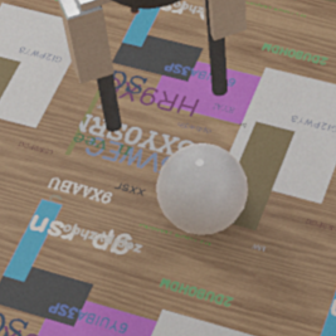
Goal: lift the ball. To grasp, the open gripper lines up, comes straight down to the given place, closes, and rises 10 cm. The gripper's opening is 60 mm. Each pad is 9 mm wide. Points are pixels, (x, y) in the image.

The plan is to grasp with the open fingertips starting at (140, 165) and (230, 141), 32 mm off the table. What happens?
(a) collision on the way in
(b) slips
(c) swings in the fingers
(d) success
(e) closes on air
b
